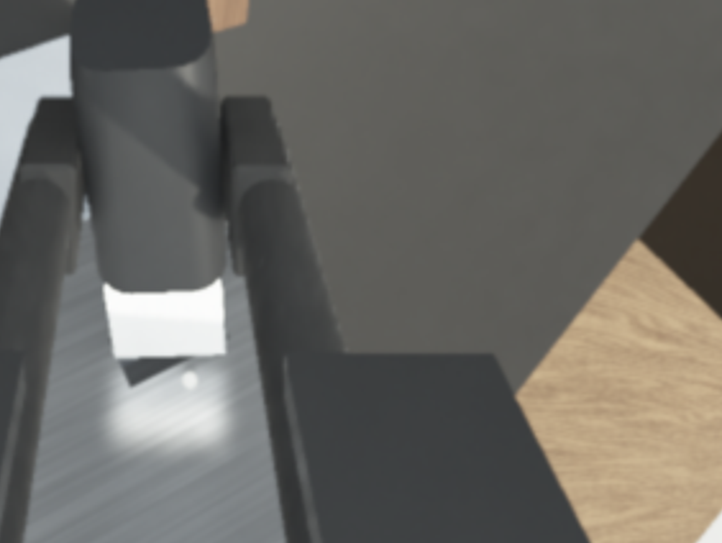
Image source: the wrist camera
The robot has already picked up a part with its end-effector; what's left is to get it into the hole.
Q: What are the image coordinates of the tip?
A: [169, 313]

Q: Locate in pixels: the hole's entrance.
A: [162, 323]

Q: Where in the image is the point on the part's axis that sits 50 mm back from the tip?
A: [145, 74]

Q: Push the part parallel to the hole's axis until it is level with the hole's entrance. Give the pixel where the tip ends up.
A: [169, 319]

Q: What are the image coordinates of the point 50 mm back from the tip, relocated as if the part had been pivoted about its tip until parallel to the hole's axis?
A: [160, 69]

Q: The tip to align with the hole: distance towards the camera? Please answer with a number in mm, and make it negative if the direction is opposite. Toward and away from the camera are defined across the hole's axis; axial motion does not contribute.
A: 0.5

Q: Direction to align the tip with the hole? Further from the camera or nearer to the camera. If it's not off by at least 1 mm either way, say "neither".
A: neither

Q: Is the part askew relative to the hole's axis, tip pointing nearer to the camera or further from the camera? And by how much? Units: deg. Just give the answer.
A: Further, 1 degree

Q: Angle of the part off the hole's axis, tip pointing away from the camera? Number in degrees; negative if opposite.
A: 1

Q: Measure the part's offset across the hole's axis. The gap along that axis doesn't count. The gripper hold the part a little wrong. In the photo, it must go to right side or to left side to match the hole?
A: Left side

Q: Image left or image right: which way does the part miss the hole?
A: Image right

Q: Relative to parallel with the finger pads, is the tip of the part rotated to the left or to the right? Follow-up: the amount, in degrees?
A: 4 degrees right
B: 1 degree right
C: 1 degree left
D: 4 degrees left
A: A

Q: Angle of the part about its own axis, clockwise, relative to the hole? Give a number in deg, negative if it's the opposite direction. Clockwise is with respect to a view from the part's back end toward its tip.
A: 25

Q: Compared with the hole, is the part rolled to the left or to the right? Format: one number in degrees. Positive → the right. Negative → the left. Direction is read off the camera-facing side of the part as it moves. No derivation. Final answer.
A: -25

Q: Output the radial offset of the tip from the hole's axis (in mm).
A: 1.3 mm
